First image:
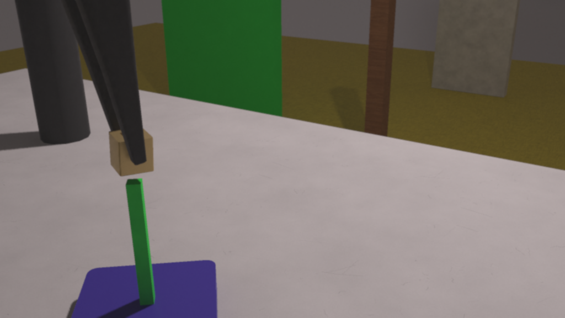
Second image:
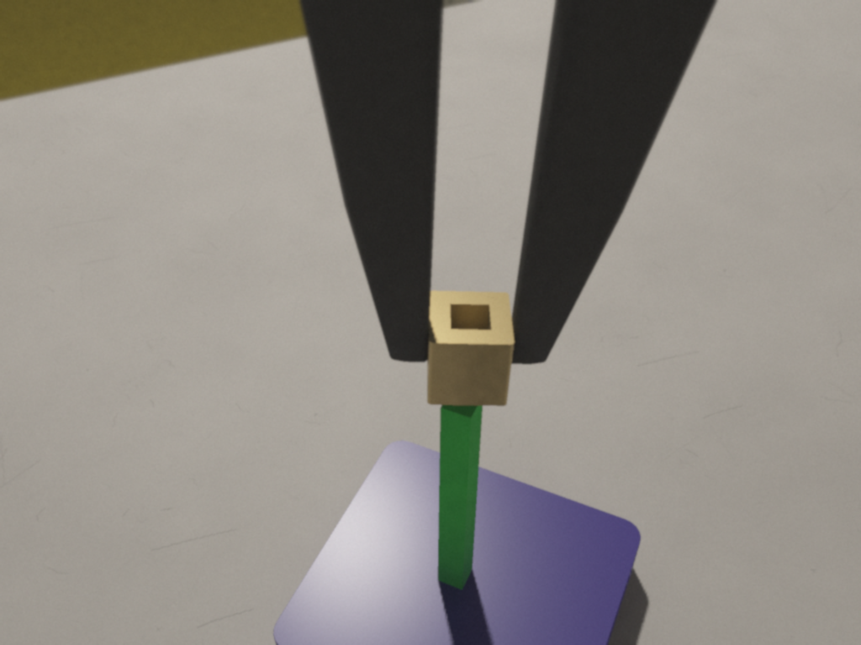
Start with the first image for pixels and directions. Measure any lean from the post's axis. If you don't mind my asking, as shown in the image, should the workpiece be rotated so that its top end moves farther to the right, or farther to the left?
Its top end should move 4° farther to the left.
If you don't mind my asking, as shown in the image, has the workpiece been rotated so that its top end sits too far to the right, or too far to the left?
Its top end sits 4° too far to the right.
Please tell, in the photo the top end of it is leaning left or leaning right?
right
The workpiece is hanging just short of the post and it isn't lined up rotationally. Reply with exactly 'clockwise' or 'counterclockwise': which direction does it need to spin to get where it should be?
clockwise
